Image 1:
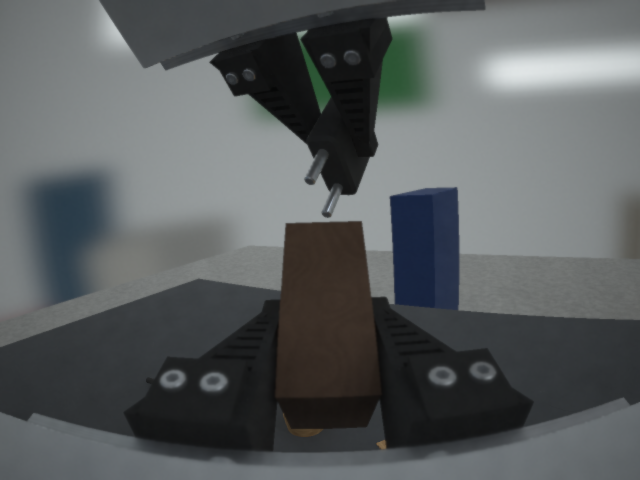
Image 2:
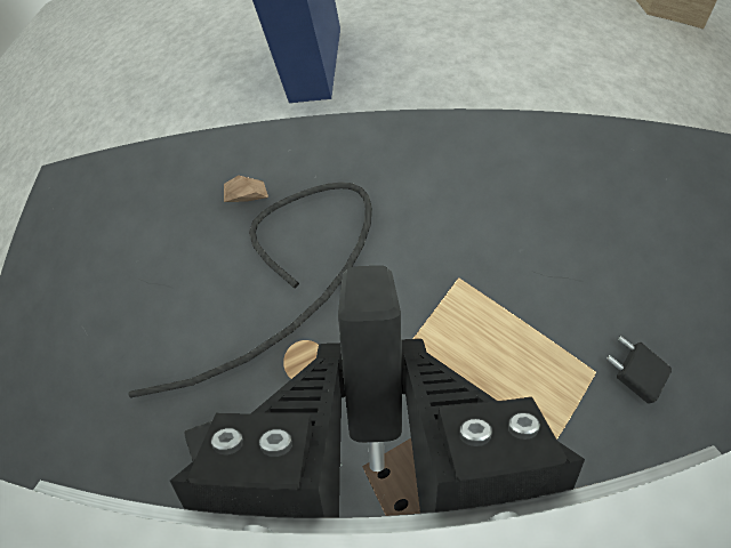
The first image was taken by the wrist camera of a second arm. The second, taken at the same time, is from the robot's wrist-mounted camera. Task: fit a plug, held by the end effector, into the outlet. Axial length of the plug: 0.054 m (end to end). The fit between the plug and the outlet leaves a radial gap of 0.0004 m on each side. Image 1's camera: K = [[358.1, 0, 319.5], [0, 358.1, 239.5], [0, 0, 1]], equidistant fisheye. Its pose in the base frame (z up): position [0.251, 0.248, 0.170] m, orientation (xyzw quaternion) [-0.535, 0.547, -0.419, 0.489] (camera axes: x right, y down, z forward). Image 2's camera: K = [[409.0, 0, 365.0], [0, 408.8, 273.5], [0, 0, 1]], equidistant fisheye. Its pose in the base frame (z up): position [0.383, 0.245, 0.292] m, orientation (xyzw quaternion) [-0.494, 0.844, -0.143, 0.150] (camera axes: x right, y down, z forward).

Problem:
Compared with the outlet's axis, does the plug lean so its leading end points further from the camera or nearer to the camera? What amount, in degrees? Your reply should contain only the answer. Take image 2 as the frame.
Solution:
12° further

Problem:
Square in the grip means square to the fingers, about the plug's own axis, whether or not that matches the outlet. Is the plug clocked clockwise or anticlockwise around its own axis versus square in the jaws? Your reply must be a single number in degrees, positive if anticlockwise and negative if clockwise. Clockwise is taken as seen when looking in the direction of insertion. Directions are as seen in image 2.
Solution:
0

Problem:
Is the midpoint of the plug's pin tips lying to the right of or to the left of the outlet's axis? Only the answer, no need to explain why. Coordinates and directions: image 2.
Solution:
Right

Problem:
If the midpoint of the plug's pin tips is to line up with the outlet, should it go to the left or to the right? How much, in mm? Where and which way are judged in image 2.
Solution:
3.4 mm left

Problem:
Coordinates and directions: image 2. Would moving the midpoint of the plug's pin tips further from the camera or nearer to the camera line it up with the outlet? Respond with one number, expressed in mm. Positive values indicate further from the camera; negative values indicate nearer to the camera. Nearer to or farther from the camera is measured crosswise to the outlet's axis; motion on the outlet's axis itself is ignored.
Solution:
4.4

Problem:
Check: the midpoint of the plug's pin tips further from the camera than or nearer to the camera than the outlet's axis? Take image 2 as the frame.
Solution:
Nearer

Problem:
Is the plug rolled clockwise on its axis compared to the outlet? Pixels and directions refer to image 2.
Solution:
Yes

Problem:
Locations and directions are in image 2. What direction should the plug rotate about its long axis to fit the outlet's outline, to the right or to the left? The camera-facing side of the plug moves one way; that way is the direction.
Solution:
Right

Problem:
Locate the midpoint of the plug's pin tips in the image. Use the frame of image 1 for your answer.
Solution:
x=317, y=199

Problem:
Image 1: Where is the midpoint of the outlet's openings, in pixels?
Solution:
x=308, y=254

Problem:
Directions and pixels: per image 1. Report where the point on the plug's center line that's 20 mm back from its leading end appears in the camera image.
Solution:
x=334, y=162

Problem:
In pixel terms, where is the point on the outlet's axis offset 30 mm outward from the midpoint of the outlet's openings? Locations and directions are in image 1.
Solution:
x=309, y=196

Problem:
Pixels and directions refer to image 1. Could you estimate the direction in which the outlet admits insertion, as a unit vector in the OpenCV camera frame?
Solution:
[0.01, 0.75, -0.67]

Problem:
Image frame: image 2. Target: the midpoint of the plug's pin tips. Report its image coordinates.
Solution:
x=376, y=445

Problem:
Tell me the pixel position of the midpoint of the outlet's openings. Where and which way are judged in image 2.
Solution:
x=392, y=488

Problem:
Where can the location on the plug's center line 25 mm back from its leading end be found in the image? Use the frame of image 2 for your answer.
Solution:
x=372, y=381

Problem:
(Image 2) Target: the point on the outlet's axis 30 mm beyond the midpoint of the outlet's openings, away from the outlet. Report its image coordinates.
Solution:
x=353, y=430

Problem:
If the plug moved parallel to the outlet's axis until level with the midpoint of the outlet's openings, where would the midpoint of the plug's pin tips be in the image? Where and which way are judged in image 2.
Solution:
x=405, y=490

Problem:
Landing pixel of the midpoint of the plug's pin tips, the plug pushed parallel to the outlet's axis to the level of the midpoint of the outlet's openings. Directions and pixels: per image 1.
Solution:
x=318, y=245
